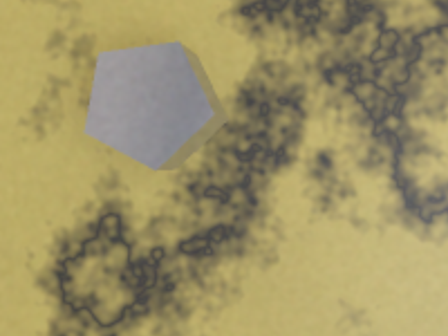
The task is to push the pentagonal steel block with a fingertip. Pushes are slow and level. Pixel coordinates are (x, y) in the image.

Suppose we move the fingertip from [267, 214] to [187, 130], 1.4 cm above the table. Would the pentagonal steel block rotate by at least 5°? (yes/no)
no
